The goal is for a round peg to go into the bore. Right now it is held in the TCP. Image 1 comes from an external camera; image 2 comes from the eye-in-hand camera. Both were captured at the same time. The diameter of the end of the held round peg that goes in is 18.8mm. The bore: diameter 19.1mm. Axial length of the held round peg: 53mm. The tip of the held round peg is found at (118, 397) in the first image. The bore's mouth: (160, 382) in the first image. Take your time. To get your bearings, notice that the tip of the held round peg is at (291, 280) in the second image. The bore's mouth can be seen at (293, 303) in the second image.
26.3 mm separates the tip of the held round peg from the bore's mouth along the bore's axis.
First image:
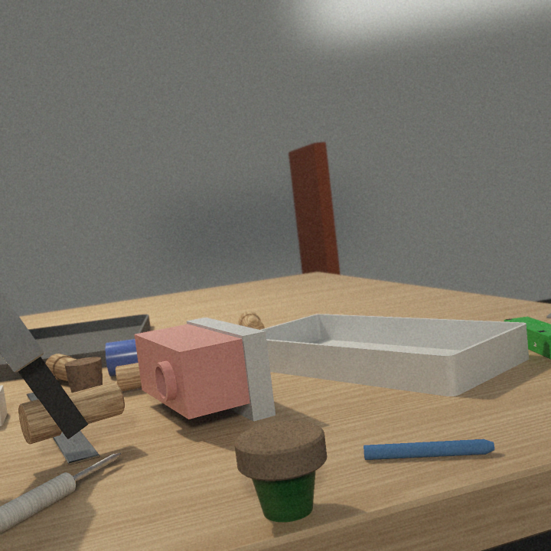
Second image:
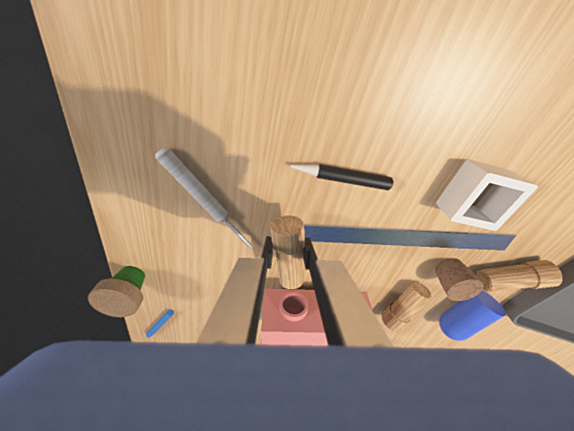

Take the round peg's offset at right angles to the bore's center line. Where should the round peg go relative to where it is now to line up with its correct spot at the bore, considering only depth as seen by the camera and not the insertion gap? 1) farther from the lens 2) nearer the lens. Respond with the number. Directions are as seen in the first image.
1

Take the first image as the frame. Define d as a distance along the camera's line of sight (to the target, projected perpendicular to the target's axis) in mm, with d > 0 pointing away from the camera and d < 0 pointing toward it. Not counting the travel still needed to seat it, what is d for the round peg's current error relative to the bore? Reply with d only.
-2.4

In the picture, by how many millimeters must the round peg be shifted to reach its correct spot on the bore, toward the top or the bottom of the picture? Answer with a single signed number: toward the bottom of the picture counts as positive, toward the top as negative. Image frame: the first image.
-3.0 mm

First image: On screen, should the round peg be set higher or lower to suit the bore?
higher

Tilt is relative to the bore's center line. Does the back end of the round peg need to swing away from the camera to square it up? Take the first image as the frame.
Yes

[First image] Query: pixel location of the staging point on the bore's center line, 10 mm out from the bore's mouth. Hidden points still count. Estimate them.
(144, 386)

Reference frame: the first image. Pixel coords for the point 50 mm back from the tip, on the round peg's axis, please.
(29, 422)

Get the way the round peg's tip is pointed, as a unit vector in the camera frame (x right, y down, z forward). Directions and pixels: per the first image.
[0.82, -0.17, 0.55]

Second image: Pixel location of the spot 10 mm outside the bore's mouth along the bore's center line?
(294, 296)

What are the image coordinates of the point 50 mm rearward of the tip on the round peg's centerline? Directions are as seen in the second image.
(287, 227)

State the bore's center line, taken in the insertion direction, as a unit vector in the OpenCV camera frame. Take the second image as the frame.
[-0.05, 0.82, 0.57]

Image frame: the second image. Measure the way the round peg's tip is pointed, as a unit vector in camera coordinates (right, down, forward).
[0.07, 0.83, 0.56]

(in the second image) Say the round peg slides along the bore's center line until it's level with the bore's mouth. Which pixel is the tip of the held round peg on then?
(290, 301)

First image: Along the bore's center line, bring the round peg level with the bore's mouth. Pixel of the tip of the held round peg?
(162, 387)

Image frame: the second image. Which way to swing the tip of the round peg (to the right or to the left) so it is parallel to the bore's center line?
Left

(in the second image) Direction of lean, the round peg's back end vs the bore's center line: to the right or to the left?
Left

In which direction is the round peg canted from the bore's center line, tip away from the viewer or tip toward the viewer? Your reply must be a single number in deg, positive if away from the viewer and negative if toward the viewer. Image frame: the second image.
-0.5
